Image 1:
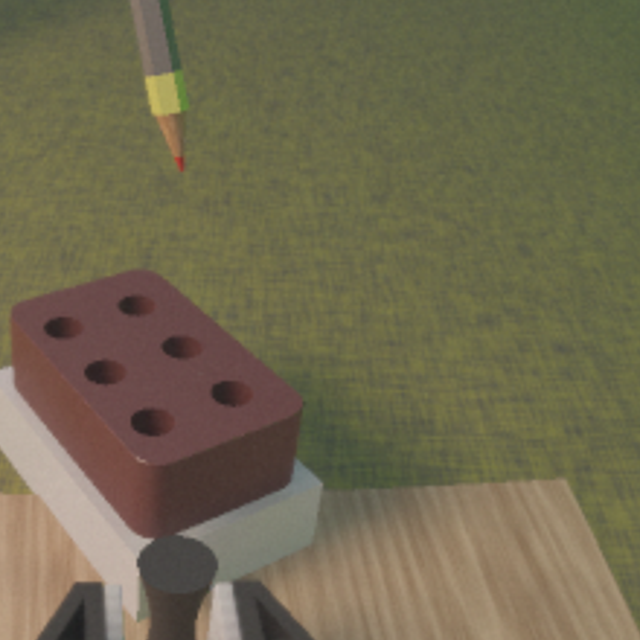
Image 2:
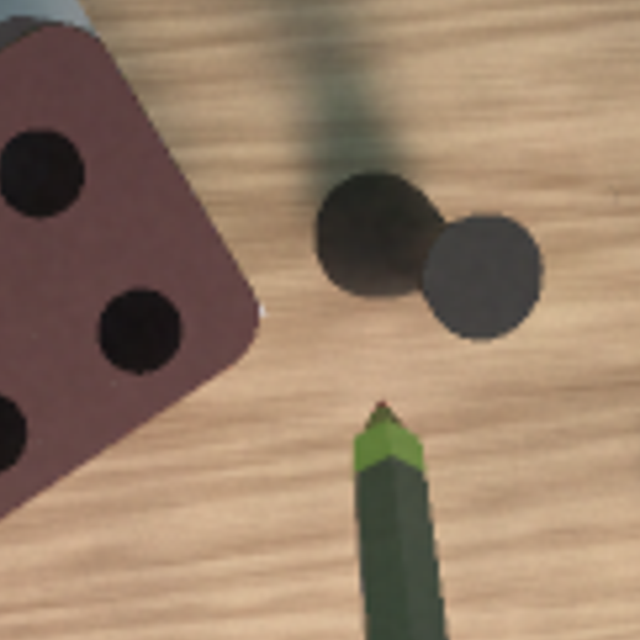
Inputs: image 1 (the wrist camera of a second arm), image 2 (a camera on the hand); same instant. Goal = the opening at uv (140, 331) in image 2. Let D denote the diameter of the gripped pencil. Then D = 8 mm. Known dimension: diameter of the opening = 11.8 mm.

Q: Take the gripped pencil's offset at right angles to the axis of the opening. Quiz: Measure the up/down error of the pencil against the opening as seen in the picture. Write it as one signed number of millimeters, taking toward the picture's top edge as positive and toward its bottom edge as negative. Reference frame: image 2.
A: +3.9 mm
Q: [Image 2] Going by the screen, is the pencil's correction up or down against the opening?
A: The correction is down on the screen.
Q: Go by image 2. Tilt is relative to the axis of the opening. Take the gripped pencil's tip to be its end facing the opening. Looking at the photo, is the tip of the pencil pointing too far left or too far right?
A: It's pointing too far right.
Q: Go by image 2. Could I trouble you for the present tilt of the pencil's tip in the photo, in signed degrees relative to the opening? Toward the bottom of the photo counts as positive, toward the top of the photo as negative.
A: -12°
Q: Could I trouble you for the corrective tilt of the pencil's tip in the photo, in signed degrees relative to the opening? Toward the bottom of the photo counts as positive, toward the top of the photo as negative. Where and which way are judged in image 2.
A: +12°
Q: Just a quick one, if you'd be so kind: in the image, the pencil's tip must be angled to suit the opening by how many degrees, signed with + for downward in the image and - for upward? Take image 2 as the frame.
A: +12°
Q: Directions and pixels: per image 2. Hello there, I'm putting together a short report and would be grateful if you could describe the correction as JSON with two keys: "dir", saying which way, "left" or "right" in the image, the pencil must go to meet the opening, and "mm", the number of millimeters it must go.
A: {"dir": "left", "mm": 9.3}
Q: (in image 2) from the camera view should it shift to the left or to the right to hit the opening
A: to the left
